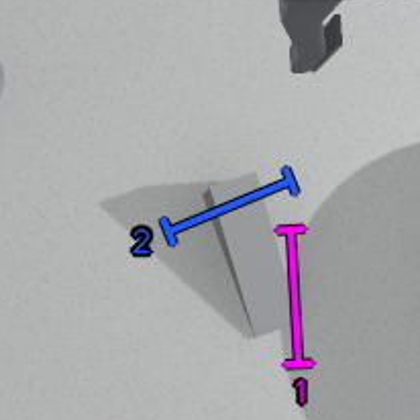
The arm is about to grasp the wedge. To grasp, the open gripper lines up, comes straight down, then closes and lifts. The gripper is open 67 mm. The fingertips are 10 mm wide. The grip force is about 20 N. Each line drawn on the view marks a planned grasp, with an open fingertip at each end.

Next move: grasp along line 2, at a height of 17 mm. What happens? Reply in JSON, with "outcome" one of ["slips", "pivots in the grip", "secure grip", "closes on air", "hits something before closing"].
{"outcome": "secure grip"}
